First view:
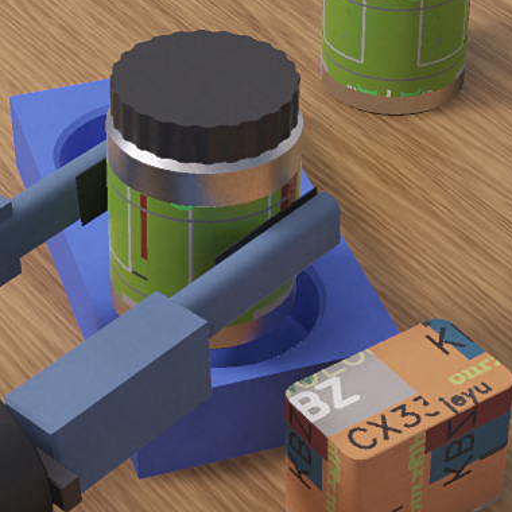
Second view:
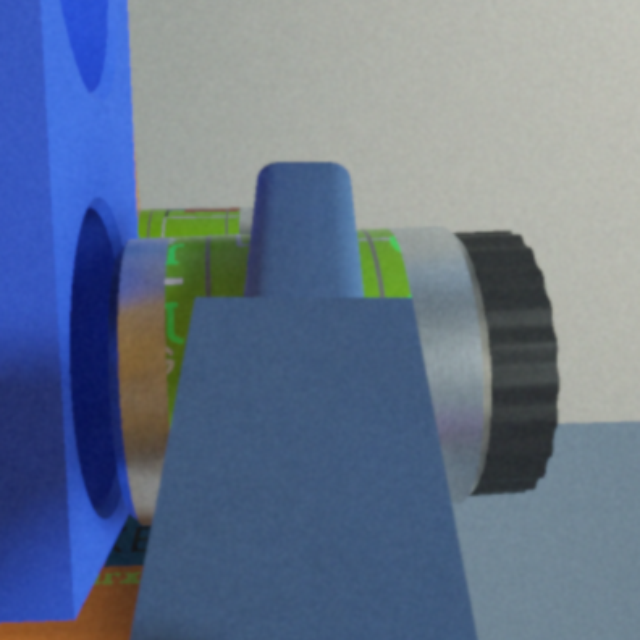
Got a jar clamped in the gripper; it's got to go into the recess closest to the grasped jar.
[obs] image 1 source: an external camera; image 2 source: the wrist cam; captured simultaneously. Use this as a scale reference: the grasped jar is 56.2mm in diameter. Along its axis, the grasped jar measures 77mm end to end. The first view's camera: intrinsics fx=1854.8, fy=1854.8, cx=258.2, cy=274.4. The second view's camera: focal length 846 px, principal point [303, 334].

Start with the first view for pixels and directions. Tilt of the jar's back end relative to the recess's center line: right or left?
Right

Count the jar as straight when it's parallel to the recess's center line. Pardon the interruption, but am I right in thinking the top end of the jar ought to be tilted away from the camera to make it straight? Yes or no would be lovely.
No

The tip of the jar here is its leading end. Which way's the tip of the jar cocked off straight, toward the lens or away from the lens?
Toward

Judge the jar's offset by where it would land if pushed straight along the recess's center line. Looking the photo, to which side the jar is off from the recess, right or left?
Left

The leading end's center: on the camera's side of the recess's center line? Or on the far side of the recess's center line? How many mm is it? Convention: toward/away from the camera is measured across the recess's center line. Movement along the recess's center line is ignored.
6 mm to the camera's side

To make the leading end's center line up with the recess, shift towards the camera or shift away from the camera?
Away
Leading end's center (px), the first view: [203, 296]
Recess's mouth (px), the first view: [221, 297]
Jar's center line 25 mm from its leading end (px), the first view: [203, 229]
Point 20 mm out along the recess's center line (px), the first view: [220, 246]
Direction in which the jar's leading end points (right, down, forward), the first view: [-0.03, 0.80, 0.60]
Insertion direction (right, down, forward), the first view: [0.01, 0.78, 0.62]
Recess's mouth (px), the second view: [107, 357]
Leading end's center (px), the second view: [130, 381]
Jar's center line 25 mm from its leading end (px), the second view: [255, 374]
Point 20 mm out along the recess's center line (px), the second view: [205, 354]
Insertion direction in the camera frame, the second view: [-1.00, 0.02, -0.04]
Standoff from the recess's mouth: 6 mm
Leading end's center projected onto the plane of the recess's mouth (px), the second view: [102, 382]
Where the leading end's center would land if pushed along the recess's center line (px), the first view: [203, 310]
